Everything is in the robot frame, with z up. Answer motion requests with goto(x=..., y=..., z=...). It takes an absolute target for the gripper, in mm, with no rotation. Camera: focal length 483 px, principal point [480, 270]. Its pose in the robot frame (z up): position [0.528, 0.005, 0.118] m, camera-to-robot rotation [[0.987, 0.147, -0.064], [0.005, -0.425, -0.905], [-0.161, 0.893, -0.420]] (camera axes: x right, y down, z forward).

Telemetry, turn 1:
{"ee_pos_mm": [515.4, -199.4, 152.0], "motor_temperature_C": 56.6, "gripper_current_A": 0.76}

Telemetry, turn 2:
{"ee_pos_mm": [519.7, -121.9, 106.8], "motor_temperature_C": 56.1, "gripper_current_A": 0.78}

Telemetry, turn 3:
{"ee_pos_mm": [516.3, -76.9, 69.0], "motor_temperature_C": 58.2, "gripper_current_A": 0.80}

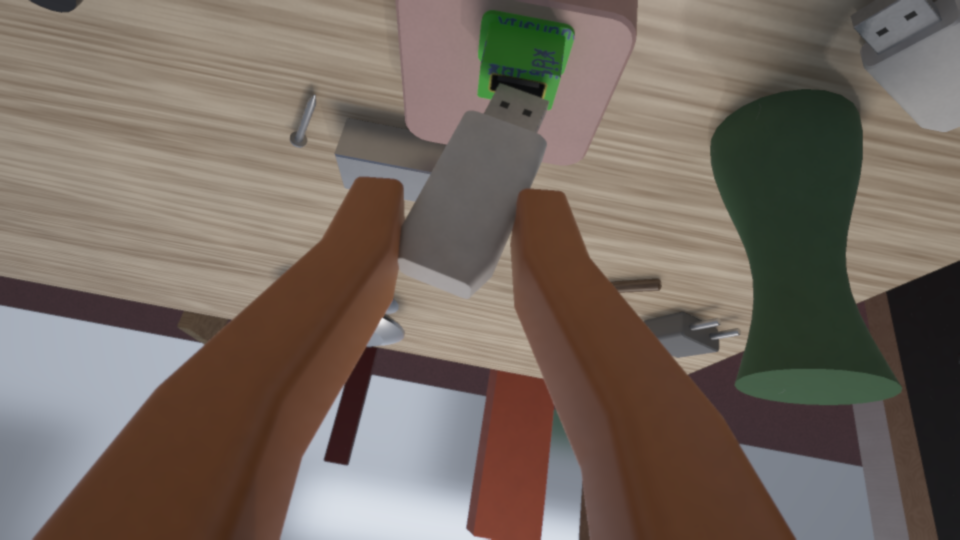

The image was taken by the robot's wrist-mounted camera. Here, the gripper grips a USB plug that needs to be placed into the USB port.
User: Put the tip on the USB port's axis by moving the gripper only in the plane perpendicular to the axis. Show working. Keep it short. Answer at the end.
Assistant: Now at [516.3, -76.9, 69.0]
Move by [-1.7, 0.0, 0.0]
x: 516.3 - 1.7 = 514.6
y: -76.9 + 0.0 = -76.9
z: 69.0 + 0.0 = 69.0
So: goto(x=514.6, y=-76.9, z=69.0)

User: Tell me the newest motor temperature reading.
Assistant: 58.2 C

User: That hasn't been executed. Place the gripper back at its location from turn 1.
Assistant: goto(x=515.4, y=-199.4, z=152.0)
